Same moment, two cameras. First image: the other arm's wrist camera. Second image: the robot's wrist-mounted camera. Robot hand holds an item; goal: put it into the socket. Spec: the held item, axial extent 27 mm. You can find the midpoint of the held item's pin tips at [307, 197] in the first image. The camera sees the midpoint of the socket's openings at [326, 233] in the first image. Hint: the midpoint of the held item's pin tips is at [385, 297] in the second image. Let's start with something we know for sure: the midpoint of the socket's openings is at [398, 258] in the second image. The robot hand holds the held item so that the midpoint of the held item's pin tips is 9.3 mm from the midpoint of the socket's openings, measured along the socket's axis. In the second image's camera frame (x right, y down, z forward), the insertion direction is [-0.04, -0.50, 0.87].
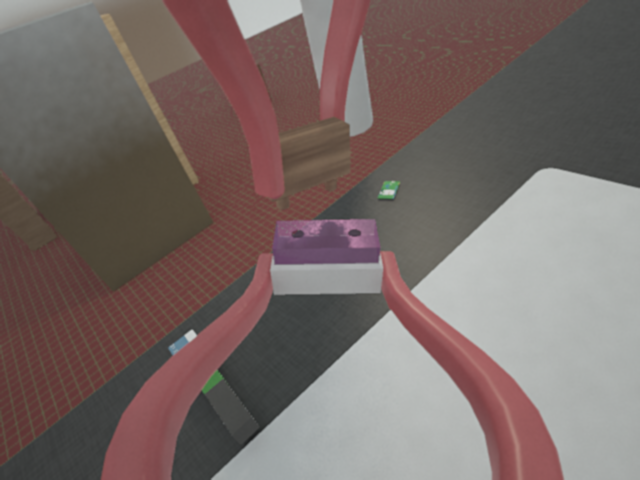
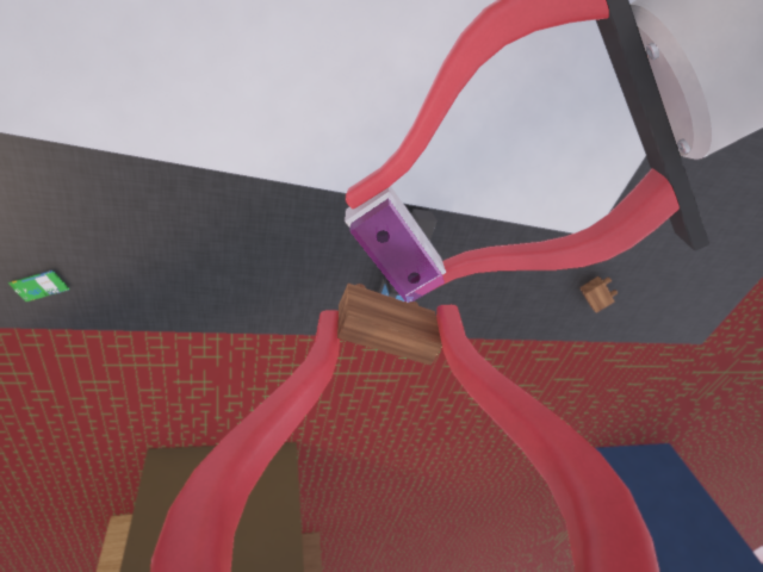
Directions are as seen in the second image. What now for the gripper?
Turn the item 33 degrees clockwise, as seen from its back end. Move the item 6.8 mm right and 11.5 mm closer to the camera. Then guide it straight in.

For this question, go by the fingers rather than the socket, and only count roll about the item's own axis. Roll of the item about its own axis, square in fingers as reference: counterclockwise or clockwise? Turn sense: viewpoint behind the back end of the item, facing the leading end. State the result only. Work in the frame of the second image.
clockwise

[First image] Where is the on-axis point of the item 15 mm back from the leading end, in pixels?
[304, 163]

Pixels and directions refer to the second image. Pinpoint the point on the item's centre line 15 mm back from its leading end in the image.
[388, 320]

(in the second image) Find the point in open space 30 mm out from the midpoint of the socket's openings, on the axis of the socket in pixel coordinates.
[405, 298]

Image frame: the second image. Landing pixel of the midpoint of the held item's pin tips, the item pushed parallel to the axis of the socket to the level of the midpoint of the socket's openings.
[384, 285]

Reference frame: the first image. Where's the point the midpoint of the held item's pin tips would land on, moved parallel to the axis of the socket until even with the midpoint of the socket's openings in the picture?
[308, 217]

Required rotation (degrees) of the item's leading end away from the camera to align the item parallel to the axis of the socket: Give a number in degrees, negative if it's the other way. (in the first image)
0
